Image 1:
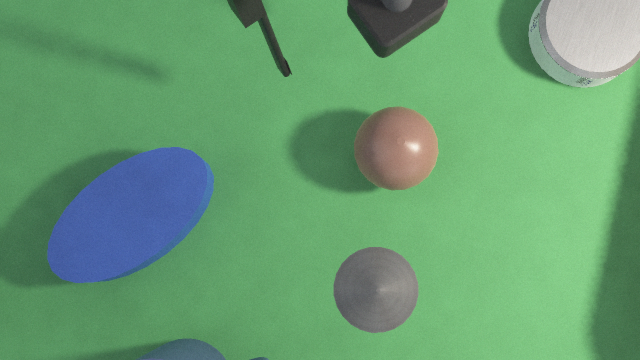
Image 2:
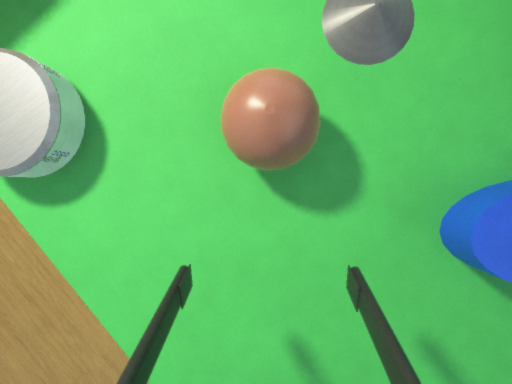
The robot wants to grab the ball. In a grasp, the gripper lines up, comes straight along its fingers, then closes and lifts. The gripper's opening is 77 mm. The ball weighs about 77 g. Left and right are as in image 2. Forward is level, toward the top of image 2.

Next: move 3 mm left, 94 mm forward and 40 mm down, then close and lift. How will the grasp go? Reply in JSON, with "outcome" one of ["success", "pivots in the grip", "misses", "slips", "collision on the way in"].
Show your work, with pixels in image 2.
Open fingertips: [202, 107] and [326, 105]
Their height above the table: 35 mm
Way in: clear.
The fingers overlap it by 30 mm from their tips.
Width at the pads: 61 mm
Once gripped, the pads press on it about 15° from head-on.
Weight: about 77 g
Center of mass: [270, 121]
The pads can hold that.
Answer: {"outcome": "success"}

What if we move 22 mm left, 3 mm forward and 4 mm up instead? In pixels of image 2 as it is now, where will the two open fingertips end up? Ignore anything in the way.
[145, 270] and [303, 272]

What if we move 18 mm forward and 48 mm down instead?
[210, 225] and [328, 225]

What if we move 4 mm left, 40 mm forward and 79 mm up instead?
[87, 208] and [423, 207]

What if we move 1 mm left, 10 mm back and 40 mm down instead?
[207, 270] and [329, 271]
